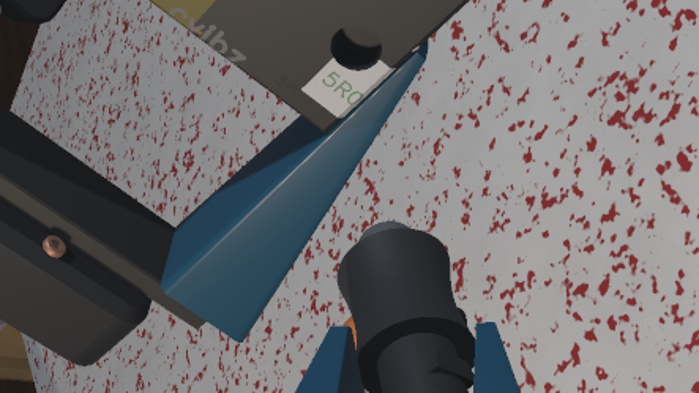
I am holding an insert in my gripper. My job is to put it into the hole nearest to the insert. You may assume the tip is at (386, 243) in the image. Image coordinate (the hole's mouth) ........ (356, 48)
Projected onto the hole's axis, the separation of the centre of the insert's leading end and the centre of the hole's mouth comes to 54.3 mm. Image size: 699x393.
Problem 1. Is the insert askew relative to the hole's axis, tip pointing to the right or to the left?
Left
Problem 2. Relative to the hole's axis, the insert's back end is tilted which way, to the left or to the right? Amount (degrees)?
Right, 14°
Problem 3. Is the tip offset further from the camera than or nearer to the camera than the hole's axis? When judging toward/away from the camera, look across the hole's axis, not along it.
Nearer
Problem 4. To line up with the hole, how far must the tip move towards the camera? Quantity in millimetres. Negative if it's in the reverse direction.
-1.9
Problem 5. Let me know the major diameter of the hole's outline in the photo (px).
52 px
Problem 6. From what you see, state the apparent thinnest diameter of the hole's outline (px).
45 px
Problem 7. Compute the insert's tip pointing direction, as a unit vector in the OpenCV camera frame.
[-0.18, -0.71, 0.68]
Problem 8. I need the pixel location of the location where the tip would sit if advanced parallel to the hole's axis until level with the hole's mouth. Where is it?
(410, 48)
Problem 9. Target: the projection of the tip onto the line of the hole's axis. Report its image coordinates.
(320, 241)
